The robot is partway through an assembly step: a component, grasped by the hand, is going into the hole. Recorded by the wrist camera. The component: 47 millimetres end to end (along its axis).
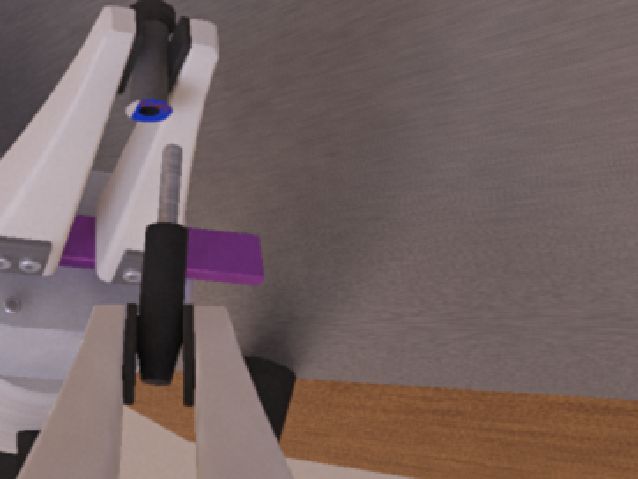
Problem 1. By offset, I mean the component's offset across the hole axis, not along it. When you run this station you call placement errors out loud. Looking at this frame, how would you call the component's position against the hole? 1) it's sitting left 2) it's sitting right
2

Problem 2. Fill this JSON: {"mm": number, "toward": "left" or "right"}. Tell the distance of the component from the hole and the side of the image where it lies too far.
{"mm": 4.8, "toward": "right"}

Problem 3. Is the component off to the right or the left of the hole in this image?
The right

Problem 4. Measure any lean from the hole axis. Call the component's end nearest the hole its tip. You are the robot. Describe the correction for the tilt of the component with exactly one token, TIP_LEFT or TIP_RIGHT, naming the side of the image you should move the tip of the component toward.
TIP_LEFT

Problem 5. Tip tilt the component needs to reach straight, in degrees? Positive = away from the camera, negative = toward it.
-2°

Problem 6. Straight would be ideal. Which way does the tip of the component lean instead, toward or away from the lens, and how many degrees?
Away from the lens, 2°

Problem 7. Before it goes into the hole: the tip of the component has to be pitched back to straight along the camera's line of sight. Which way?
Toward the lens

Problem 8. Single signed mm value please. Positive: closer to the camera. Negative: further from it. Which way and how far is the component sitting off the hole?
-2.8

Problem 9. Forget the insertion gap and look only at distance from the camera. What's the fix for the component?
Move it toward the camera.

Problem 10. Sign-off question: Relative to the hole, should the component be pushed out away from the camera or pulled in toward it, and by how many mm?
In toward the camera, 2.8 mm
